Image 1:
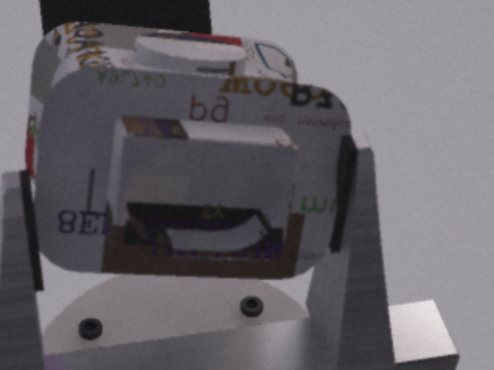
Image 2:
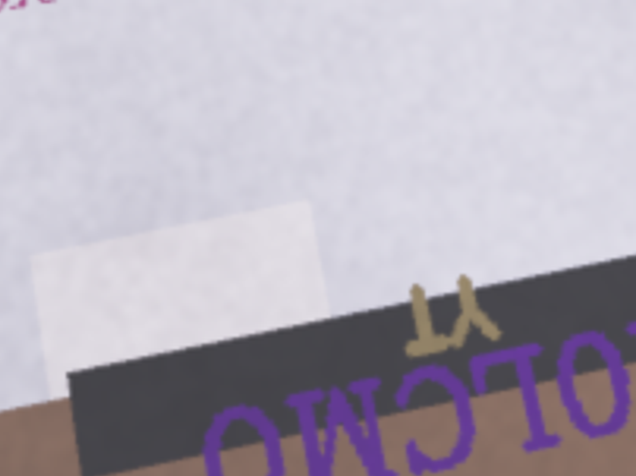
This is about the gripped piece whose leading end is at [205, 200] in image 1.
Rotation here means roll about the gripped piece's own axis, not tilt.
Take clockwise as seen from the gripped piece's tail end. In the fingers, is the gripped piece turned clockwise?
No
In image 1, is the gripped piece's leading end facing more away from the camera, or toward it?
Toward
